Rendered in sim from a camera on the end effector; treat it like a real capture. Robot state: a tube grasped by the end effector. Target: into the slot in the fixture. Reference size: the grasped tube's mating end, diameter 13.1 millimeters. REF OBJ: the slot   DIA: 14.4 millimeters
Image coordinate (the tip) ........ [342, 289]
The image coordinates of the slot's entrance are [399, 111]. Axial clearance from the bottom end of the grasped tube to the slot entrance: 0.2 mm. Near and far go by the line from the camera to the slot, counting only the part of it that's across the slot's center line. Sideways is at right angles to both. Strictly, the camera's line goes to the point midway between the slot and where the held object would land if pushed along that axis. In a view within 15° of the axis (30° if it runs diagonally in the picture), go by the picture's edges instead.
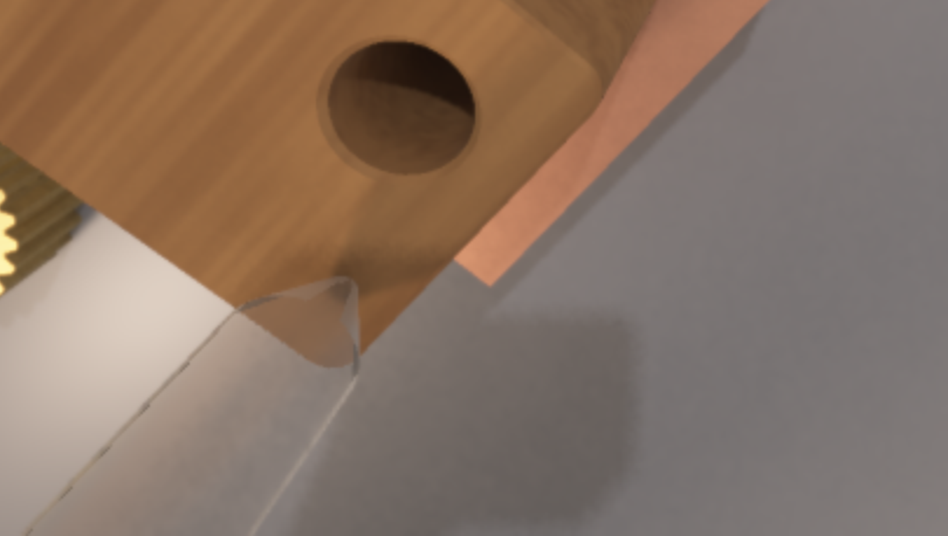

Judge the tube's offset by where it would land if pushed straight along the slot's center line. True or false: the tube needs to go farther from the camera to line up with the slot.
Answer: False

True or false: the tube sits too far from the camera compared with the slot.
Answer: True

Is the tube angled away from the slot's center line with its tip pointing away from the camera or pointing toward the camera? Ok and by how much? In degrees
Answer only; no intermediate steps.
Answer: 1° toward
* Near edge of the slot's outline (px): [443, 60]
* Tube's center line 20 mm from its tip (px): [240, 415]
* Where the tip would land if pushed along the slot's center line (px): [342, 289]
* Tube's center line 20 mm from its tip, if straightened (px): [243, 413]
